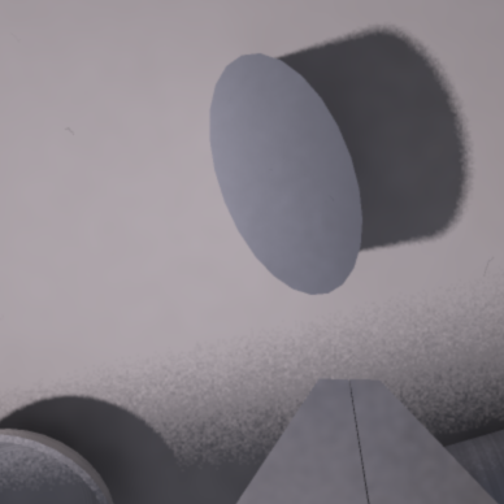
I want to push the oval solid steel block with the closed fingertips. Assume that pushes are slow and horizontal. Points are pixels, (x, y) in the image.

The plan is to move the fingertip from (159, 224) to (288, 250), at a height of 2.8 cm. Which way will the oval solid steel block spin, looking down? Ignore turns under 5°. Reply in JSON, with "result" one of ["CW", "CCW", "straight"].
{"result": "CCW"}
